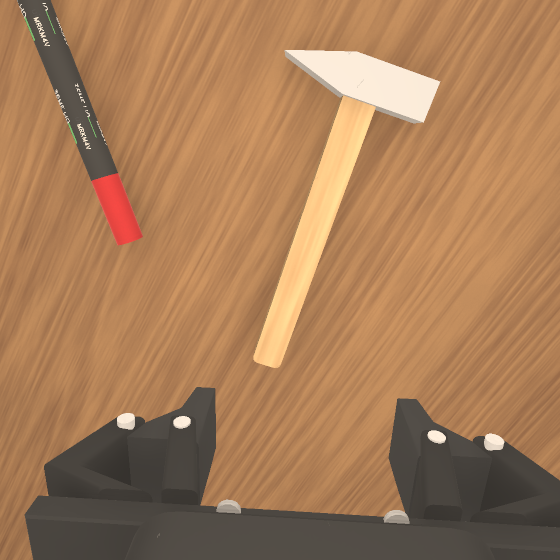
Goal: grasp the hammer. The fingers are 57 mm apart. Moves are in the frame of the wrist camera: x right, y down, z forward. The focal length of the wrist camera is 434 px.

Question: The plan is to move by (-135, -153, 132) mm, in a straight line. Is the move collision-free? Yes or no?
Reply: No
